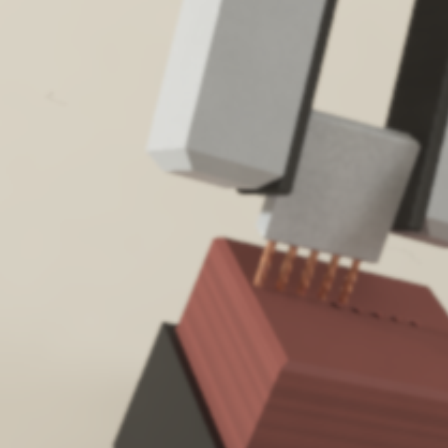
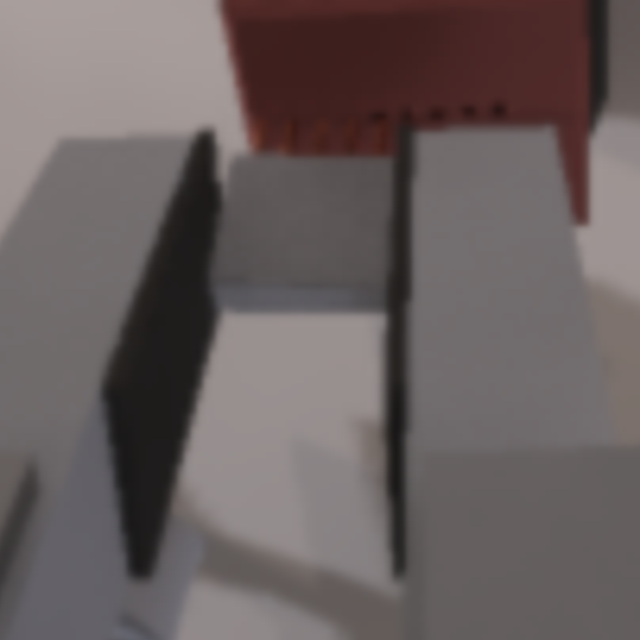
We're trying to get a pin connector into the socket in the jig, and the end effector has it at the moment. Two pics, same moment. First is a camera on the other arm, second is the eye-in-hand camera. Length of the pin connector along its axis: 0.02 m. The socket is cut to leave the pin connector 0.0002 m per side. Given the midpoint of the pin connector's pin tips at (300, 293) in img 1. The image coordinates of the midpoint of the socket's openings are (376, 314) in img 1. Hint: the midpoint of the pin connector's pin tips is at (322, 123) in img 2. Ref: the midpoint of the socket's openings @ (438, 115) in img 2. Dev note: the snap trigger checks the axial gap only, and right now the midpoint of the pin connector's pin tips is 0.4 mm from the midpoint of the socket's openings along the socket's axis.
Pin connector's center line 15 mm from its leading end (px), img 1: (343, 169)
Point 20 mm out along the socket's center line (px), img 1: (445, 161)
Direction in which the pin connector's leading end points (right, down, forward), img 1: [-0.35, 0.90, 0.25]
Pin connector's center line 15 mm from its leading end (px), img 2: (307, 249)
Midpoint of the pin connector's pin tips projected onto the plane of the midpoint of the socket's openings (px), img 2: (322, 120)
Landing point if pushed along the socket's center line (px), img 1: (299, 296)
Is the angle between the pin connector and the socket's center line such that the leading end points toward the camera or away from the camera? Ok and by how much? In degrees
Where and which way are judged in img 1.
4 deg toward
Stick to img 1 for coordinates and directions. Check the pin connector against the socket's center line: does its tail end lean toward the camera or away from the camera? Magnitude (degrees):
4 deg away
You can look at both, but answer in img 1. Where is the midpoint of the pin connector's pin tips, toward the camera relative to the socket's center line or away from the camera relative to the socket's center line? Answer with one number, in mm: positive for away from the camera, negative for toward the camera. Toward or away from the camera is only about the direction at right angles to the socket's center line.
-4.3
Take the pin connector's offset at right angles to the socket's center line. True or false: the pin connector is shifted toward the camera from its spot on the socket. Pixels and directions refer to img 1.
True
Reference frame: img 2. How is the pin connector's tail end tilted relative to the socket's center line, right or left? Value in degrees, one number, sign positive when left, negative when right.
3
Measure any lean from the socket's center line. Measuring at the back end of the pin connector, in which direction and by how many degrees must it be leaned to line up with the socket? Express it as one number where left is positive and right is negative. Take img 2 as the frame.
-3°
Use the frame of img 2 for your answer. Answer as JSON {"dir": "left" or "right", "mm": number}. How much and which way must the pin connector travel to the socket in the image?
{"dir": "right", "mm": 9.7}
